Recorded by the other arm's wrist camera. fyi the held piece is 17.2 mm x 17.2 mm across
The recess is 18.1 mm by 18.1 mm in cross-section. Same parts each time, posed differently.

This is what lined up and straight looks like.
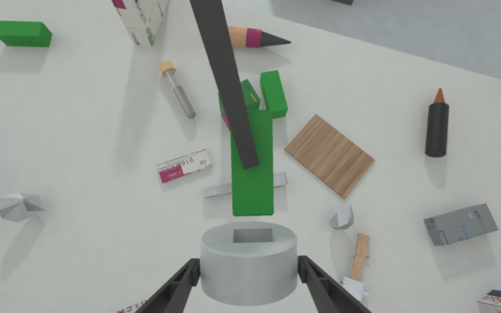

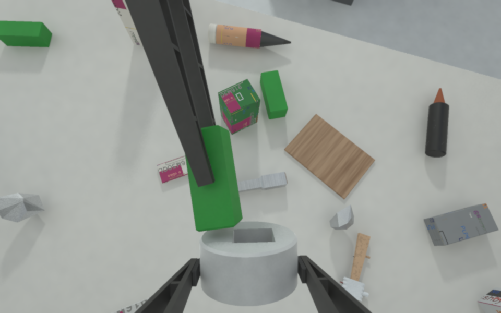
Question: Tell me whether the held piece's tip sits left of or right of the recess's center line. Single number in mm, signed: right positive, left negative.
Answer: -14.4

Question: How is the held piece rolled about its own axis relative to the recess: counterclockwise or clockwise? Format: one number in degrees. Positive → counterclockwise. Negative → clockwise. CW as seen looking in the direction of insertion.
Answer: -10
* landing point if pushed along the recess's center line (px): (221, 235)

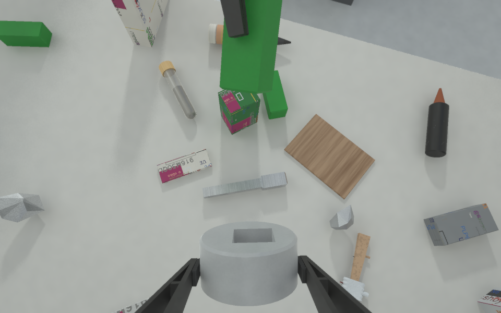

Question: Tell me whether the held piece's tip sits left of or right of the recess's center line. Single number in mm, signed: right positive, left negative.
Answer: -1.7

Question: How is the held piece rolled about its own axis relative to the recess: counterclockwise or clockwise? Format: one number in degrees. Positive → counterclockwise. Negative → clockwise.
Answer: -24
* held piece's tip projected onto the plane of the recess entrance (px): (249, 234)

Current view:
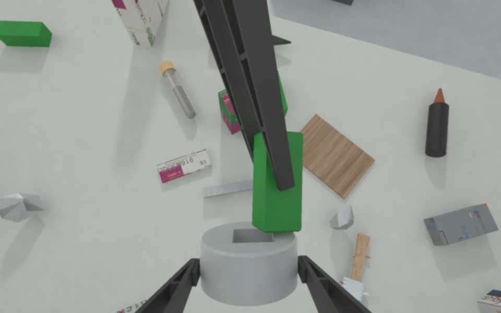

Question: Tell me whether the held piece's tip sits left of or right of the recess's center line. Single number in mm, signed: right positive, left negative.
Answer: 10.1

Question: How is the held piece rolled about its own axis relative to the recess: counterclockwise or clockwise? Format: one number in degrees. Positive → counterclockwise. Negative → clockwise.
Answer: 17
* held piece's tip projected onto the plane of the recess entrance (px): (275, 232)

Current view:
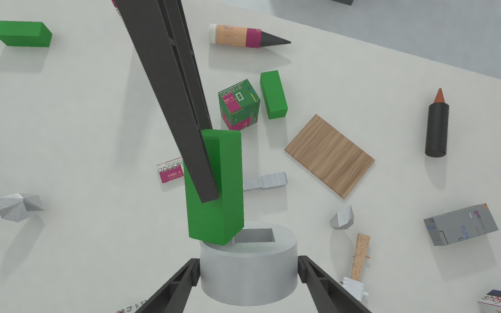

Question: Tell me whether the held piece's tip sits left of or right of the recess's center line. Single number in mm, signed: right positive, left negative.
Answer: -15.6

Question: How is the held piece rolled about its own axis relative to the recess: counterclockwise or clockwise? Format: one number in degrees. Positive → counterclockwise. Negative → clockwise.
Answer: -26
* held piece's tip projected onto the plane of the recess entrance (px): (217, 239)
